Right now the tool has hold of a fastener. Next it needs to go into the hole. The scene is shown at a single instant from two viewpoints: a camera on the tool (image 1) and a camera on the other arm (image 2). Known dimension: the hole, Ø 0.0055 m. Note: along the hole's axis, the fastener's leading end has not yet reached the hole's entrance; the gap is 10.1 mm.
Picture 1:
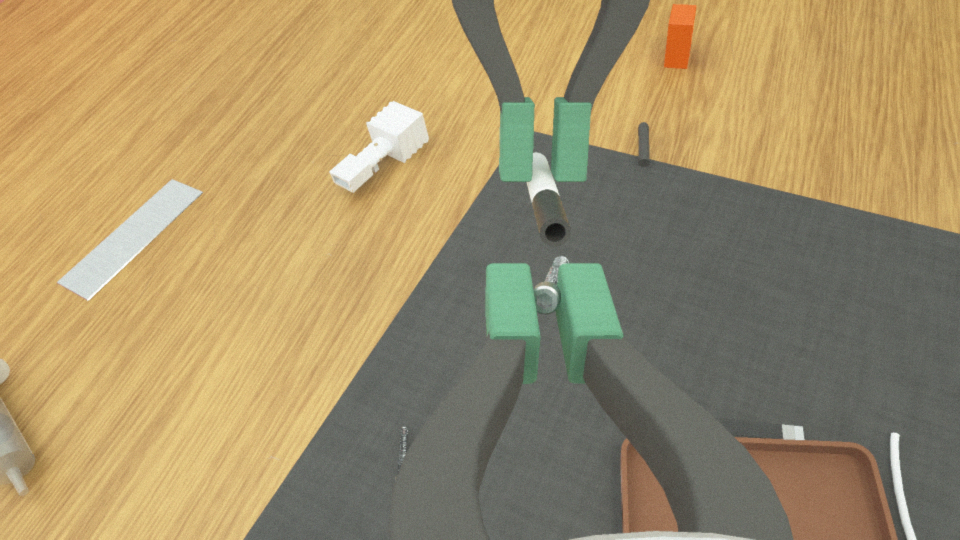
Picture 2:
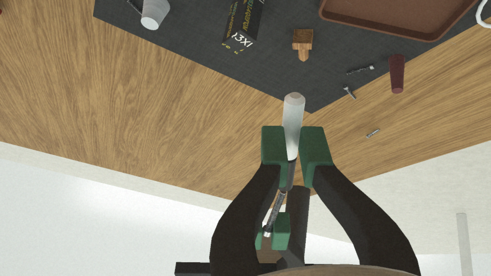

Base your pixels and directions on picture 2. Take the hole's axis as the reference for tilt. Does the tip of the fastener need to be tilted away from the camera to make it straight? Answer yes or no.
no

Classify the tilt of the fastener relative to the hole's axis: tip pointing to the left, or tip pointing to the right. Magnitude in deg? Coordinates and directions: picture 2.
Right, 12°

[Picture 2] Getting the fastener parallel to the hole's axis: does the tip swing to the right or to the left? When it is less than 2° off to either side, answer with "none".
Left

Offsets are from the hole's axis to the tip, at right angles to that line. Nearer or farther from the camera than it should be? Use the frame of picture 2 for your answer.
farther

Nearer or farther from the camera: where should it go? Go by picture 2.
nearer

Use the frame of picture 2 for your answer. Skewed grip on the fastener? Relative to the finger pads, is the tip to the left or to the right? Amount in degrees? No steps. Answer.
Right, 15°
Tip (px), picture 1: (561, 263)
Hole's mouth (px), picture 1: (555, 232)
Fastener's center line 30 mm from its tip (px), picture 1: (545, 298)
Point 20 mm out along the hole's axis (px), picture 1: (566, 269)
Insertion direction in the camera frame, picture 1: [-0.03, -0.47, 0.88]
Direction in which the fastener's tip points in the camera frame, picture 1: [0.22, -0.25, 0.94]
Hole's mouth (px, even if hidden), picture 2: (284, 184)
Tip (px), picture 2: (283, 191)
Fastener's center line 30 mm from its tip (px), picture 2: (266, 231)
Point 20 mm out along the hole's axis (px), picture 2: (281, 208)
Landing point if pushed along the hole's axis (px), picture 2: (284, 179)
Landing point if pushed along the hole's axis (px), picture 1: (556, 245)

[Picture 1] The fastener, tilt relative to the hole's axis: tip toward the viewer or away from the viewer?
Away
